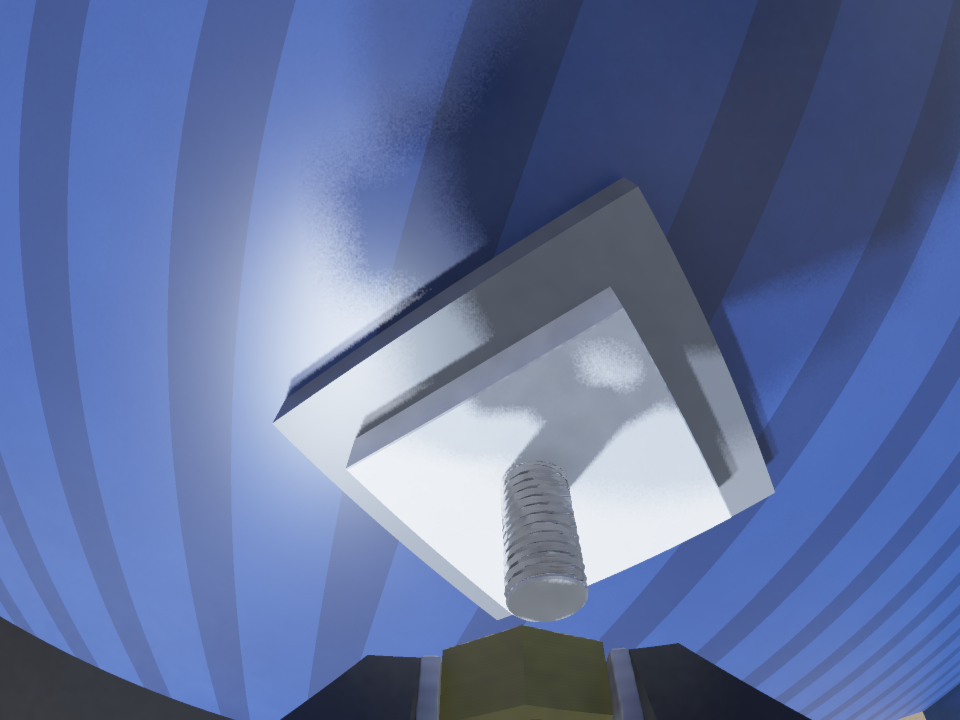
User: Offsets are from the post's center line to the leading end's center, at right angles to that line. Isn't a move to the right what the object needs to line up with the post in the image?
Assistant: Yes
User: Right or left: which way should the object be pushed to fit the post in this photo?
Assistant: It should be pushed to the right.
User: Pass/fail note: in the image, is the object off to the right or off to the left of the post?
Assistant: Off to the left
